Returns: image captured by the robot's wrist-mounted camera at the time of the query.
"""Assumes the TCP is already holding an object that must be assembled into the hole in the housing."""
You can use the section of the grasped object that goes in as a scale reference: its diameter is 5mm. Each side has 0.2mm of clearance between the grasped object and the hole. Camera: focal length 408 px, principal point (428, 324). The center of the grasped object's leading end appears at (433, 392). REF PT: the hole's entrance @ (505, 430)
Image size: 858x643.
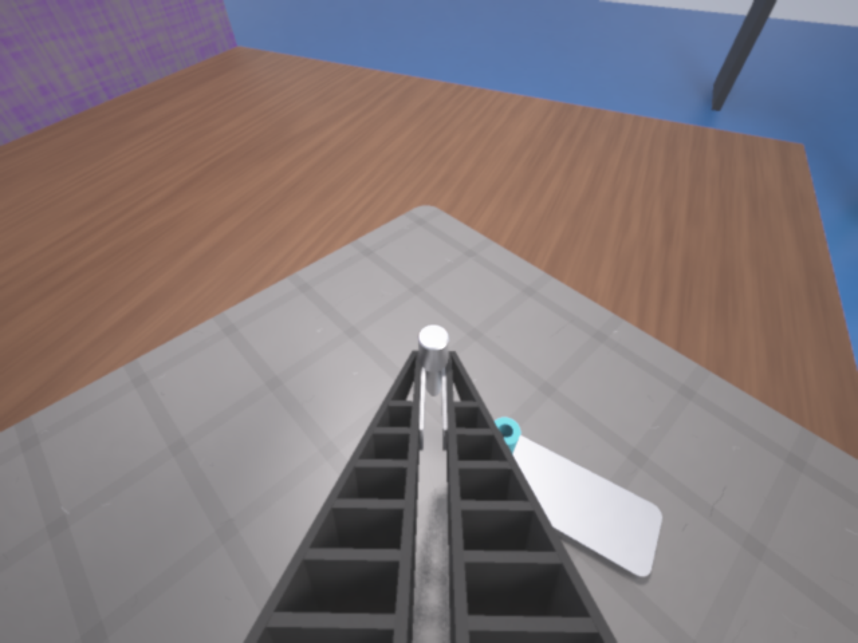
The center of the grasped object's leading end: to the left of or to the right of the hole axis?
Left
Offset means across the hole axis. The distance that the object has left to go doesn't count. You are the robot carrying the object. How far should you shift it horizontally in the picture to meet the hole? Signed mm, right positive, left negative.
+26.6 mm
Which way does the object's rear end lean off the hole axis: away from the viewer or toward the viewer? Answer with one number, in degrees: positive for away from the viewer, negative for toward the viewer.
-0.4
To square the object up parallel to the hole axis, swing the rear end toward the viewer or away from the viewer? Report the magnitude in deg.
0.4° away
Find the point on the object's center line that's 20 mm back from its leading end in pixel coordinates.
(433, 358)
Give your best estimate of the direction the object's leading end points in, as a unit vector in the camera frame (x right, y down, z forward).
[0.01, 0.64, 0.77]
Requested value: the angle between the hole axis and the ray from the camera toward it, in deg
27.4
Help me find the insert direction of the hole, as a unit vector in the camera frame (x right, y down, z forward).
[0.00, 0.64, 0.76]
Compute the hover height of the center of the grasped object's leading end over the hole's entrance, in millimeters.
17.4
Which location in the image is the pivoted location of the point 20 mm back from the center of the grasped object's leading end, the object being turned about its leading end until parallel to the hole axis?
(434, 358)
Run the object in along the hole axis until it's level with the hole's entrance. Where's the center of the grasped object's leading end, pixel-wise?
(433, 417)
